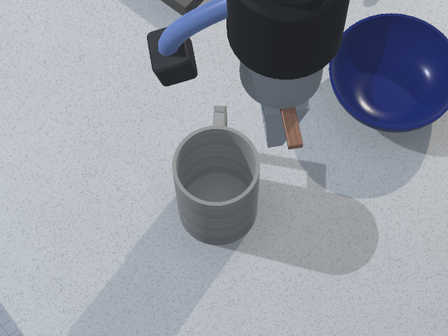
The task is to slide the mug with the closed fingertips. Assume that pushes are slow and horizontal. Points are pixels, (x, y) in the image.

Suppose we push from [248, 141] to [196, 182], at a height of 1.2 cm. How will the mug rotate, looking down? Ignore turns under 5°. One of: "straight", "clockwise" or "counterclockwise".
counterclockwise
